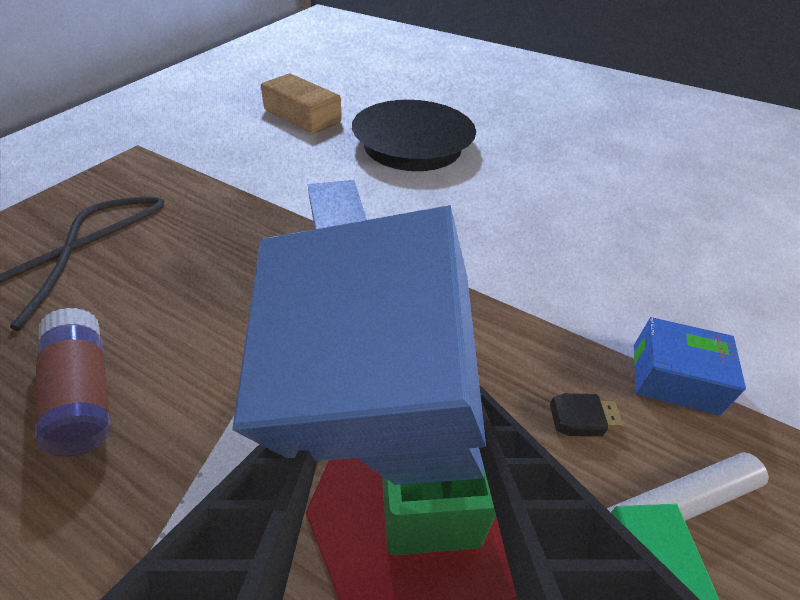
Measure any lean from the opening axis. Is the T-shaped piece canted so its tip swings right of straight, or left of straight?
Right

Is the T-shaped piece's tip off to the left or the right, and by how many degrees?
The right, 12°

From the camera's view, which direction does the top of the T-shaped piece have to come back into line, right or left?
Right

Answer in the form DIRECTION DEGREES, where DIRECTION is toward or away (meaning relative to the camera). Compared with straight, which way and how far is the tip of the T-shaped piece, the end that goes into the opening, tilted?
away 18

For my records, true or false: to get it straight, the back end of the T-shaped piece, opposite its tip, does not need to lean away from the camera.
False

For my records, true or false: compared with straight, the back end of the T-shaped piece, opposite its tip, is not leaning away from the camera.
True

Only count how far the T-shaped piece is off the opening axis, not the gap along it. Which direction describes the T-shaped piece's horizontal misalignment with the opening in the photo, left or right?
Left

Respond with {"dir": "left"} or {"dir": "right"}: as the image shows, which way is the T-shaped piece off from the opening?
{"dir": "left"}

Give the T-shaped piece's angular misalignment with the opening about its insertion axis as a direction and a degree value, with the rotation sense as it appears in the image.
clockwise 5 deg

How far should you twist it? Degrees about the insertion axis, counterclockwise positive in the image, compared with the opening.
+5
